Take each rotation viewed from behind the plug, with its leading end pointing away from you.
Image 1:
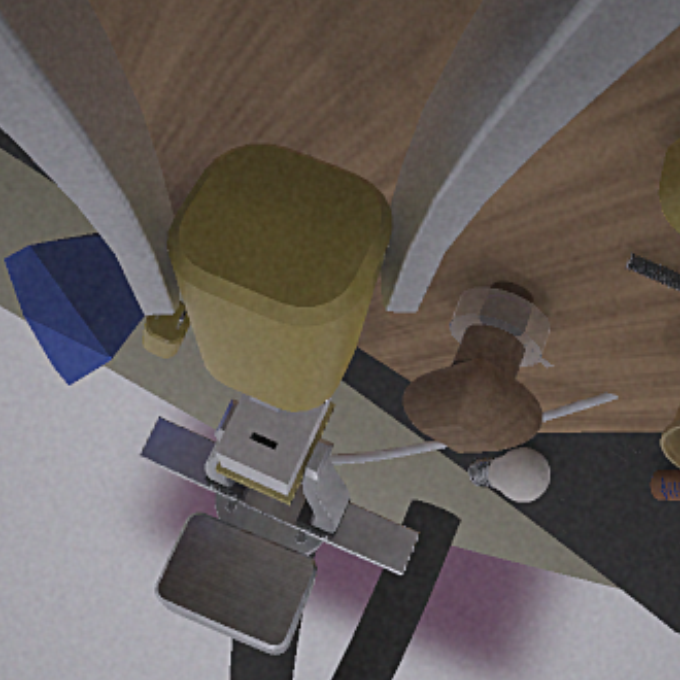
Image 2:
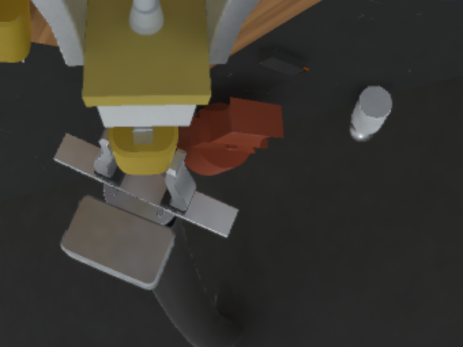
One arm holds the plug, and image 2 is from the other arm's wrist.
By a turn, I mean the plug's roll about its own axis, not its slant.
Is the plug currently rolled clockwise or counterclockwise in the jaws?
clockwise
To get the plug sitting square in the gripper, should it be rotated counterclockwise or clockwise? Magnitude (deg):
counterclockwise, 26°
